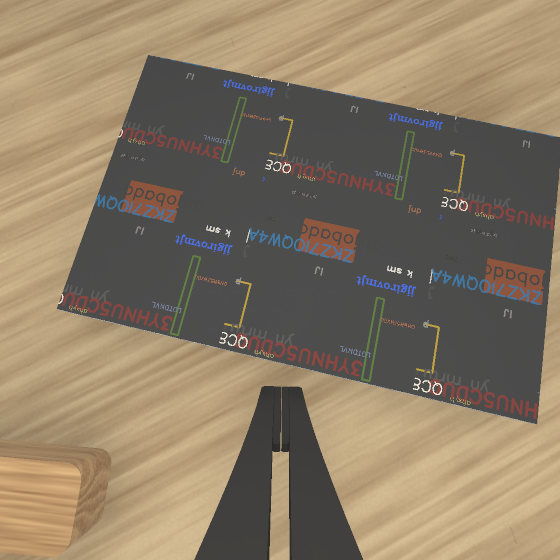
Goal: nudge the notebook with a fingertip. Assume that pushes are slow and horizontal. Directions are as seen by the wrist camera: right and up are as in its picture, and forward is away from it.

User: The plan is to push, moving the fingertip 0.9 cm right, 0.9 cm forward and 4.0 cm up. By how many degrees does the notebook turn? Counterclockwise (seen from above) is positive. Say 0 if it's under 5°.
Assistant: 0
